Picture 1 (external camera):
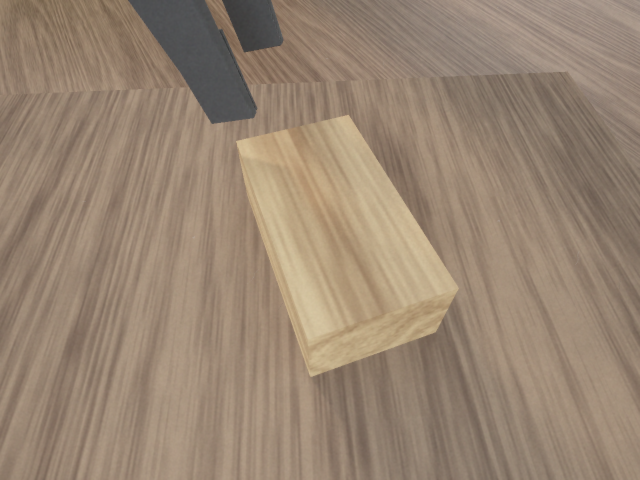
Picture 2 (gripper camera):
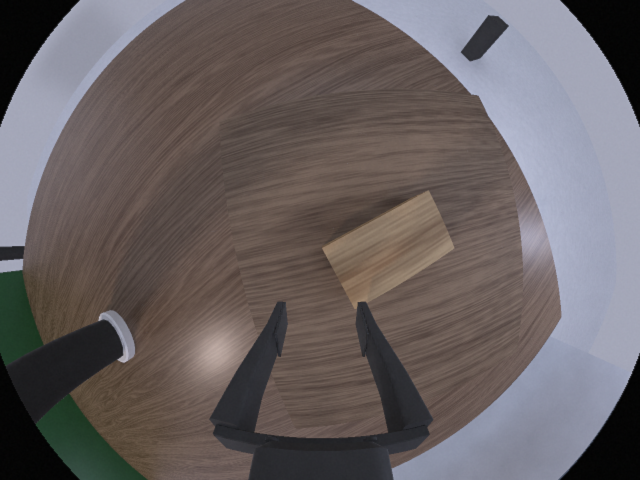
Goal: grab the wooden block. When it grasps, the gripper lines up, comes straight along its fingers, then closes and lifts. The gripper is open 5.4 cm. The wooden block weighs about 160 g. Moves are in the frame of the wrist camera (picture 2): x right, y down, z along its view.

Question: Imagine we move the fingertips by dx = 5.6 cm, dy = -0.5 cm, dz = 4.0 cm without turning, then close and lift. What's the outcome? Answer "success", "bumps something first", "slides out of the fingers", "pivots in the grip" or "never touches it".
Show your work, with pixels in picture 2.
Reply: Open fingertips: (352, 294) and (404, 291)
Their height above the table: 1.6 cm
Way in: a finger hits the wooden block at (354, 309).
Answer: bumps something first
